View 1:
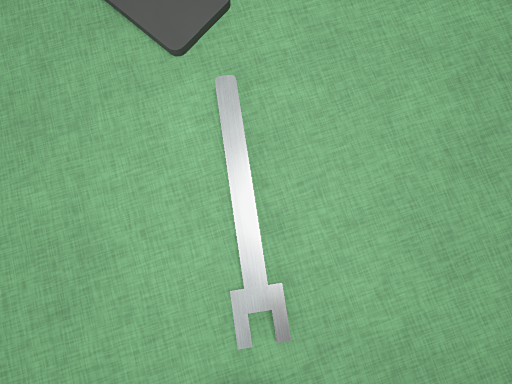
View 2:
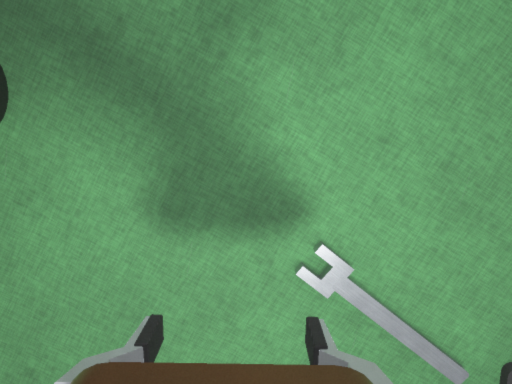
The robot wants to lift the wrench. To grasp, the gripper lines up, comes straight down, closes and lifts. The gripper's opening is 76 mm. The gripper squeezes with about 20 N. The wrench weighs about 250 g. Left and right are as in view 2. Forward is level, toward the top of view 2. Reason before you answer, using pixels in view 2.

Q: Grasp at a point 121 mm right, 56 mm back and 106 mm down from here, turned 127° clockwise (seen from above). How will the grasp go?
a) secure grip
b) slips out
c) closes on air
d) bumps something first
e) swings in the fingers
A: Open fingertips: (349, 341) and (406, 280)
Their height above the table: 5 mm
Way in: clear.
The fingers overlap it by 4 mm from their tips.
Width at the pads: 15 mm
Once gripped, the pads press on it head-on.
Weight: about 250 g
Center of mass: (380, 313), 4 mm horizontally from the middle of where it's gripped
The pads can hold that.
Answer: a
